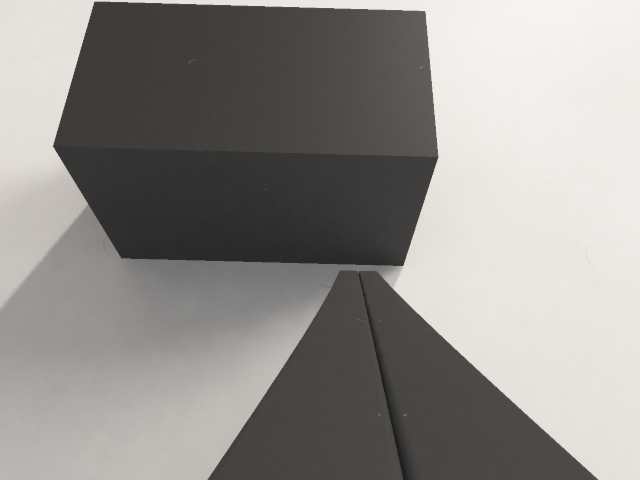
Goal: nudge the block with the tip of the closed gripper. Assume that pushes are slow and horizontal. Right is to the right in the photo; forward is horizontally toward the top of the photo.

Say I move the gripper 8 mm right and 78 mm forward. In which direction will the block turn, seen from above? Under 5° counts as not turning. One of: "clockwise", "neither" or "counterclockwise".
counterclockwise

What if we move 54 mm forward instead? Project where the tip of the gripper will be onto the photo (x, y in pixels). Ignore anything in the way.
(350, 115)

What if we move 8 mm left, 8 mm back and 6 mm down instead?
(321, 345)

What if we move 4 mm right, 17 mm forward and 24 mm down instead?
(364, 277)
